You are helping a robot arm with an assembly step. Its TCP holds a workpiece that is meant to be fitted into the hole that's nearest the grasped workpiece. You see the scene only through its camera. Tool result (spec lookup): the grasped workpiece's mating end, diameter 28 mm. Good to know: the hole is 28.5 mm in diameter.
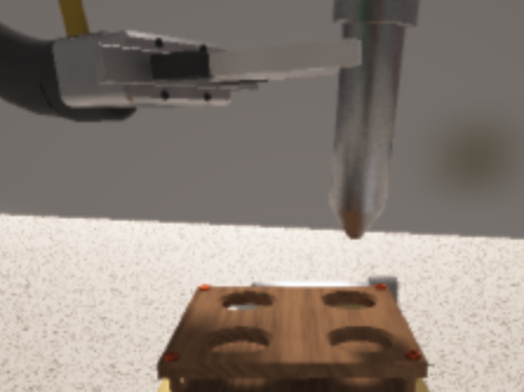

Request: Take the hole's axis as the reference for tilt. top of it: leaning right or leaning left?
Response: right
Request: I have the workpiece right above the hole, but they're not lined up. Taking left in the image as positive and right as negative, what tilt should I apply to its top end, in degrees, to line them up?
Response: 3.0°
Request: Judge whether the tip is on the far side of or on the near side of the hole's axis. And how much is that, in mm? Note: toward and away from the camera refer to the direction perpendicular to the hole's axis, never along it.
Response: Hard to tell from this view: somewhere between 6.0 mm to the near side and 11.0 mm to the far side. A closer look or another angle would help.
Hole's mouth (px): (349, 299)
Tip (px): (354, 237)
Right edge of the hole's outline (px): (375, 300)
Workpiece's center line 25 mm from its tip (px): (358, 188)
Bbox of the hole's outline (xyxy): [324, 292, 375, 308]
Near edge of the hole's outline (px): (349, 308)
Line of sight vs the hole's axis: 71.8°
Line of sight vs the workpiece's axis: 73.9°
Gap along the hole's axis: 34.0 mm
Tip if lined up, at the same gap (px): (352, 237)
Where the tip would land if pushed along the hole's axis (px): (351, 299)
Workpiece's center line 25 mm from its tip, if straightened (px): (356, 187)
